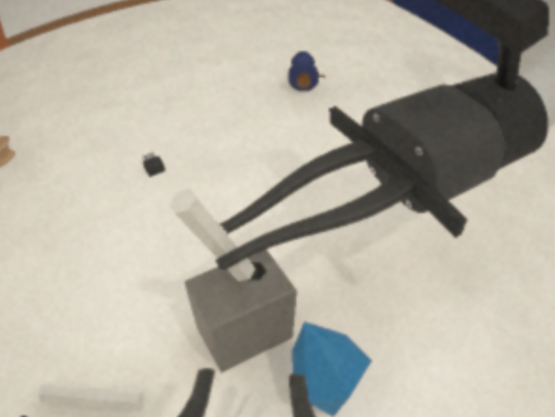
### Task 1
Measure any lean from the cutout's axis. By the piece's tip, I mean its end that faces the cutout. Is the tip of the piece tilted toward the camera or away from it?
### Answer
away

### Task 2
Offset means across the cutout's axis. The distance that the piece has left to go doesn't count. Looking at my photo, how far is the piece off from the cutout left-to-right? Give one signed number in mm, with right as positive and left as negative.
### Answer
-5.5 mm

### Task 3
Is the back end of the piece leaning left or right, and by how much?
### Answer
Left, 19.2°

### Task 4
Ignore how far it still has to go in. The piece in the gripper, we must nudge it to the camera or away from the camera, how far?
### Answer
Away from the camera, 2.8 mm.

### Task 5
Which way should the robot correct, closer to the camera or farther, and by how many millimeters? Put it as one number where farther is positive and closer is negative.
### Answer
+2.8 mm
